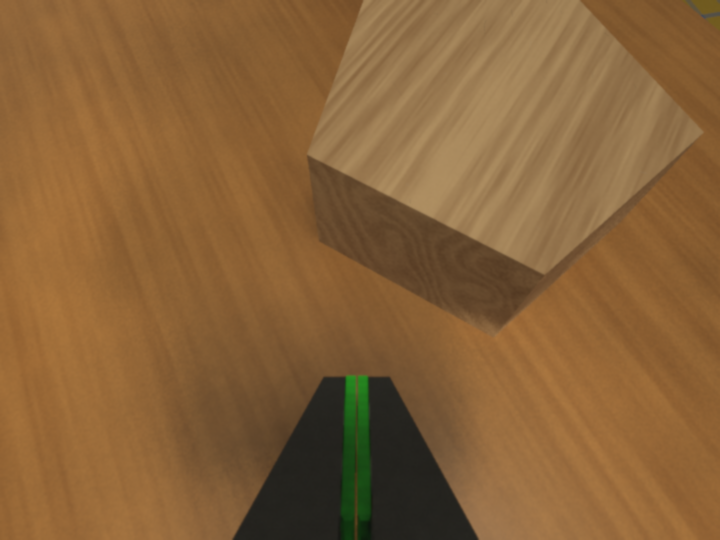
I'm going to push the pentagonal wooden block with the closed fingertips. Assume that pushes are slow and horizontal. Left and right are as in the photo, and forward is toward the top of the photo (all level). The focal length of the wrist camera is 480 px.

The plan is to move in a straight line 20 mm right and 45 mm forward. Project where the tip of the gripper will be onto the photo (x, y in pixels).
[450, 195]

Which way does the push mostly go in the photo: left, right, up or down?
up

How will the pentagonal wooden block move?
It slides along with almost no turn.
